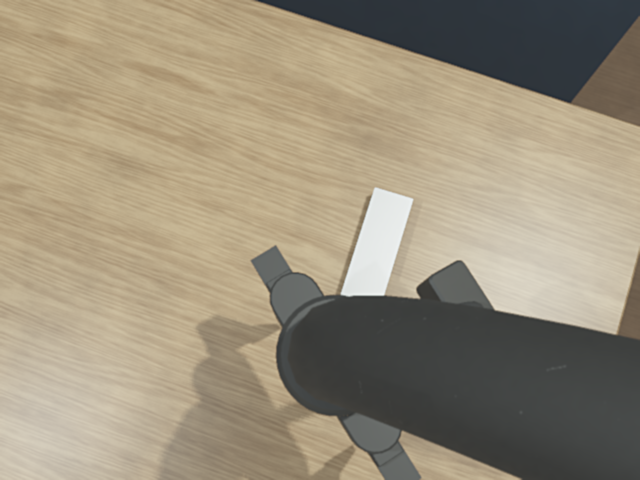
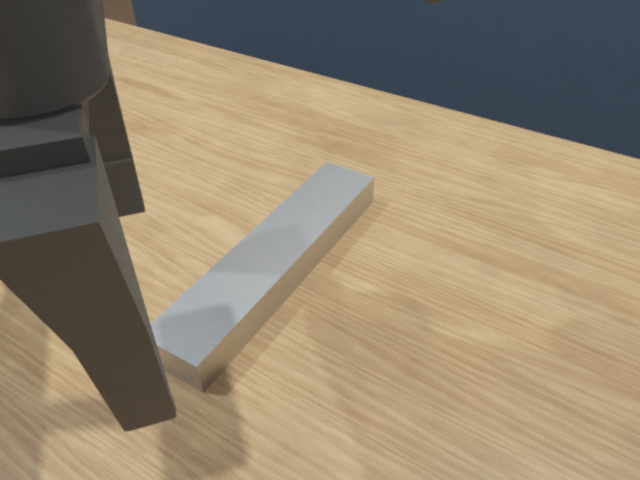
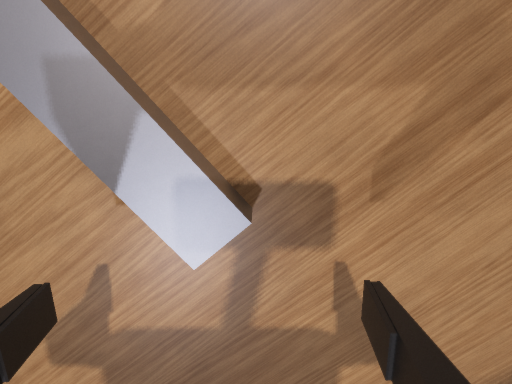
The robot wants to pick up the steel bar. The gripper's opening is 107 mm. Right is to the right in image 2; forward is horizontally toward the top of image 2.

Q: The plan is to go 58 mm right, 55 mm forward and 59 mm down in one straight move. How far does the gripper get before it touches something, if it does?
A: About 86 mm
